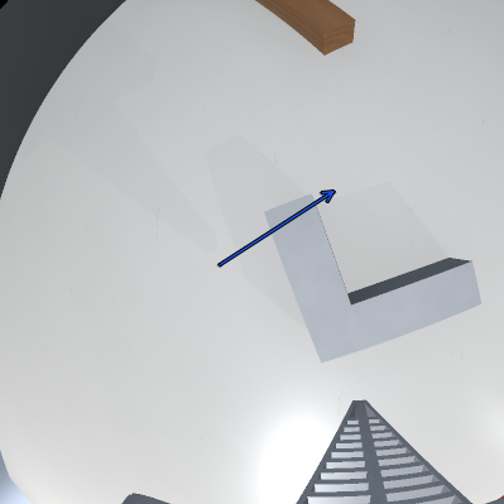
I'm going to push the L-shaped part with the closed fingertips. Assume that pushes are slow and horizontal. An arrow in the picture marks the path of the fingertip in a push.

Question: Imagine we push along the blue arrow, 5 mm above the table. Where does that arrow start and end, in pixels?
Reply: From (219, 264) to (333, 191)

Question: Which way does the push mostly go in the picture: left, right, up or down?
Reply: right

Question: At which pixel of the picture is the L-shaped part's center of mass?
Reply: (362, 287)

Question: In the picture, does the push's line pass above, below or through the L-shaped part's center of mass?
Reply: Above it

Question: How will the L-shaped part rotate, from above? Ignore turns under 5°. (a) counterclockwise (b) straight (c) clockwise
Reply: c
